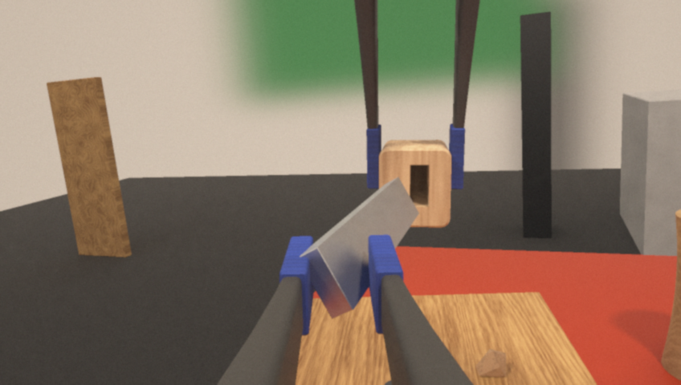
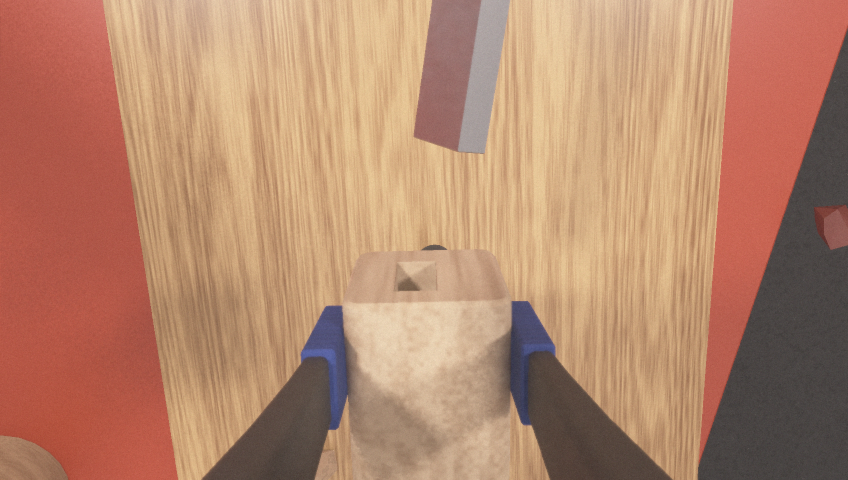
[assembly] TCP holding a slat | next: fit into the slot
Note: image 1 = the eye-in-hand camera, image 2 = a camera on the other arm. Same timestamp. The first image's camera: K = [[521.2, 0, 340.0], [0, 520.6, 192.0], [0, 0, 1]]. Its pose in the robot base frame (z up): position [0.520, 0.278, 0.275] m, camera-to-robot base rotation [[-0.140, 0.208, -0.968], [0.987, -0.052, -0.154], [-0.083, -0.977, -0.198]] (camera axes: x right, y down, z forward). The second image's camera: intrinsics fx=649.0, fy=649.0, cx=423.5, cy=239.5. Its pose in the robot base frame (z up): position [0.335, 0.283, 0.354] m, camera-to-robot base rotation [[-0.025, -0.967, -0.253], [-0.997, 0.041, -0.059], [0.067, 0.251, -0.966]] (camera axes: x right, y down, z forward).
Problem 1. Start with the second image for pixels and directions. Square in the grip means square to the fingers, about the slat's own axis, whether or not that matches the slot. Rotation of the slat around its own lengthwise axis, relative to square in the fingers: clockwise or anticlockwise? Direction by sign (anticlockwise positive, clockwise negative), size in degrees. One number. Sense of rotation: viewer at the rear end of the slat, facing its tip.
+30
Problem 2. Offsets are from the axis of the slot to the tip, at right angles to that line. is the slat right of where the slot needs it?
yes
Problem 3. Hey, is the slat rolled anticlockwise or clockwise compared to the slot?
Anticlockwise
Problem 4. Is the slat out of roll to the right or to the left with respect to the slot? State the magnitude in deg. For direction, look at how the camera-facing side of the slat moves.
30 degrees right
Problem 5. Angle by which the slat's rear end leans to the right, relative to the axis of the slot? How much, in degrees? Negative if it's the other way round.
+10
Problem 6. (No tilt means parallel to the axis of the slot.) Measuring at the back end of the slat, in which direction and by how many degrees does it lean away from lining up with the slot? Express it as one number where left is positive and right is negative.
-10°
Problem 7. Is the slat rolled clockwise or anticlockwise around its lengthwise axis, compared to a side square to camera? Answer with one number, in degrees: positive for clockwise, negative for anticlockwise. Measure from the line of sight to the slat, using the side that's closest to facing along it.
-33
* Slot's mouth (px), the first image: (419, 186)
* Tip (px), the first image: (402, 198)
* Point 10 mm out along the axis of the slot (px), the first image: (419, 190)
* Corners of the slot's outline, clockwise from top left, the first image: (409, 164), (429, 164), (428, 206), (409, 206)
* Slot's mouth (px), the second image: (416, 275)
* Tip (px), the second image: (447, 145)
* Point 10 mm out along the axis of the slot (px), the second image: (414, 227)
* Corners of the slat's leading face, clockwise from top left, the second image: (413, 137), (438, 139), (484, 154), (457, 152)
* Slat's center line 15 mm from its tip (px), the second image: (459, 64)
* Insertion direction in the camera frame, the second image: [0.02, 0.96, 0.26]
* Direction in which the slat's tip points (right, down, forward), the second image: [-0.14, 0.96, 0.25]
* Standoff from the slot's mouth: 25.8 mm
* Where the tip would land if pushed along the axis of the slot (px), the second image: (449, 274)
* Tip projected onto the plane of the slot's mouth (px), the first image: (403, 185)
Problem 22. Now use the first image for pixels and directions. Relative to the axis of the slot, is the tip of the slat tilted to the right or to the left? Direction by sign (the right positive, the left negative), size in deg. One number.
+10
